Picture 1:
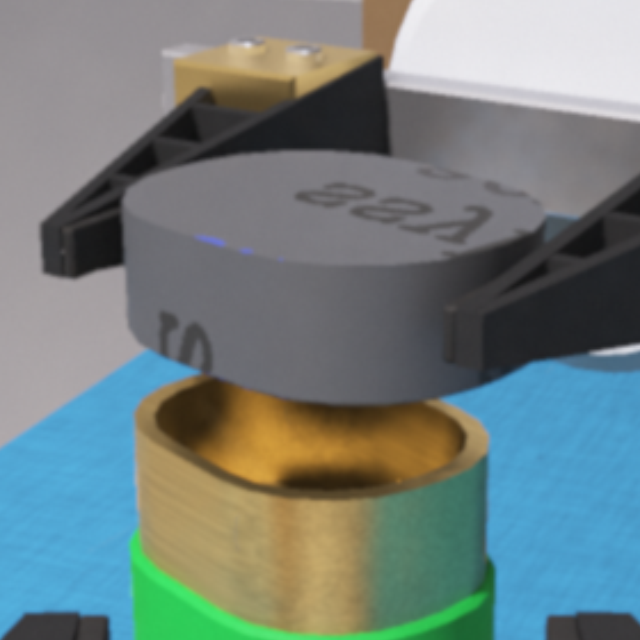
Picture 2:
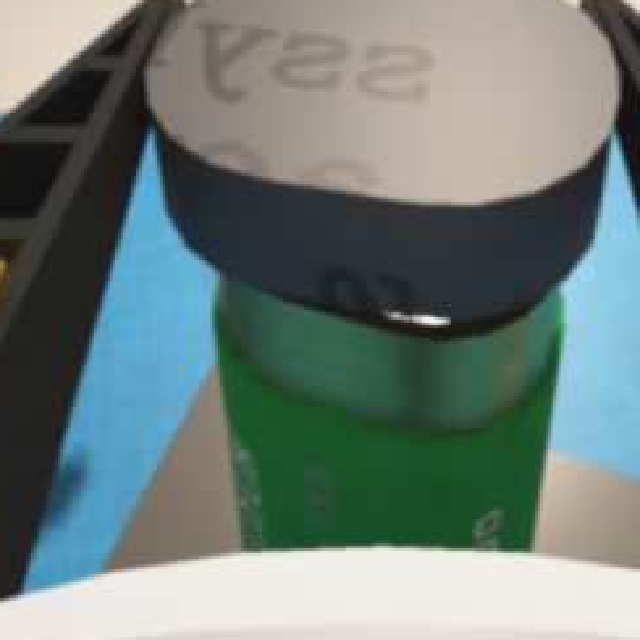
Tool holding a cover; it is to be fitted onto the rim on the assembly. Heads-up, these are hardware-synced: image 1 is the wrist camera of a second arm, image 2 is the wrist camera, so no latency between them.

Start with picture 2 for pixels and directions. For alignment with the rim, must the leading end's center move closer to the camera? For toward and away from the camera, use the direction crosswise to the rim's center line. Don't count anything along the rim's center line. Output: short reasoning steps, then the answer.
Picture 2: leading end at [382, 162], rim at [388, 202]
Picture 1: leading end at [331, 331], rim at [308, 424]
Let g be the gap along the axis, d the offset away from picture 2's camera, and s the offset to the right in picture 2
s ≈ -0.6 mm
In picture 2 it looks 3.7 mm out along the axis: 0.69 g + 0.72 d = 3.7
In picture 1 it looks 8.9 mm out along the axis: 0.93 g - 0.31 d + 0.22 s = 8.9
Solving: g = 8.7 mm, d = -3.2 mm
Answer: no
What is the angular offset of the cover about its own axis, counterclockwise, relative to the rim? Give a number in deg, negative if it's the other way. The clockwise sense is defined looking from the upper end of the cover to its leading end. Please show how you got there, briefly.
Across its leading end, its midline runs from [182, 131] to [600, 195]
Matched to the rim, that would run from [192, 116] to [599, 214]
So it's rolled about 7° counterclockwise
Answer: 7
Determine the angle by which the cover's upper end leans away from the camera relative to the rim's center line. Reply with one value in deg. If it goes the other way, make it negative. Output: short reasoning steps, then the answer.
If it were straight, the cover would be seen about 46° from end-on
It's seen about 46° from end-on
Its upper end leans 46 - 46 = 0°
Answer: 0
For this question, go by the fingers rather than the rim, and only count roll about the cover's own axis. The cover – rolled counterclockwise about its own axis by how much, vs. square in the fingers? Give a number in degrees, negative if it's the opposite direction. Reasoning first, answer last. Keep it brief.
Across its leading end, its midline runs from [182, 131] to [600, 195]
Square in the fingers, that would run from [168, 162] to [595, 162]
So it's rolled about 12° clockwise
Answer: -12
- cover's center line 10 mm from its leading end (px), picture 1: [331, 230]
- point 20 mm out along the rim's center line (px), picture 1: [306, 223]
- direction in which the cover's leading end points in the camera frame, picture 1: [0.01, 0.93, 0.37]
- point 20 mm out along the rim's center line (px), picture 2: [389, 45]
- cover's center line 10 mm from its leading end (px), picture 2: [382, 78]
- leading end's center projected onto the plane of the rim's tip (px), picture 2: [382, 227]
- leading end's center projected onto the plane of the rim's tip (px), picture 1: [332, 415]
